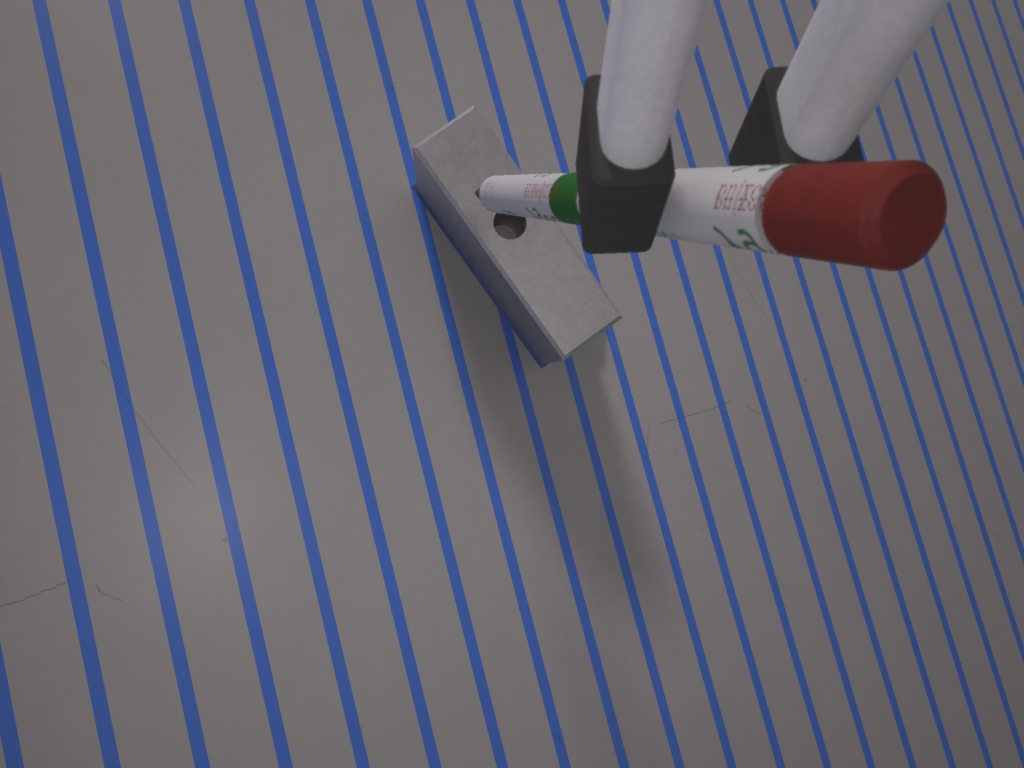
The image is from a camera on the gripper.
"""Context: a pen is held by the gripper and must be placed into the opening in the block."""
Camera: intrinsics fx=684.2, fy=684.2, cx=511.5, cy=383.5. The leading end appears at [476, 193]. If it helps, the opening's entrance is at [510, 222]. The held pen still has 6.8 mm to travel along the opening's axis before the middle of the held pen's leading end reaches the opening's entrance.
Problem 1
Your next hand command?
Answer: Swing the pen's back end 11° left and 15° up in the image, pivoting on its leading end. Shift the pen 9.4 mm right and 5.8 mm down in the image. Then guide it straight in.
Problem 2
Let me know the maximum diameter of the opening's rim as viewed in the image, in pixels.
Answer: 34 px
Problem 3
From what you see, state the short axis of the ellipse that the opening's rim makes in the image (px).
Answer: 33 px
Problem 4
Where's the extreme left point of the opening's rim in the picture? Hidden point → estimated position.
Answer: [493, 222]
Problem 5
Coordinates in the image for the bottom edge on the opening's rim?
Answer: [510, 239]
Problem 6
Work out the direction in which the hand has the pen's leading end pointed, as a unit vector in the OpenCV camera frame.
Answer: [-0.29, -0.27, 0.92]
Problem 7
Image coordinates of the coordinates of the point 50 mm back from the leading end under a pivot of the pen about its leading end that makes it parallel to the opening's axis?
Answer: [490, 119]
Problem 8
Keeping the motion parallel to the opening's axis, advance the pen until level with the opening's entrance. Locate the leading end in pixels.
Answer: [474, 199]
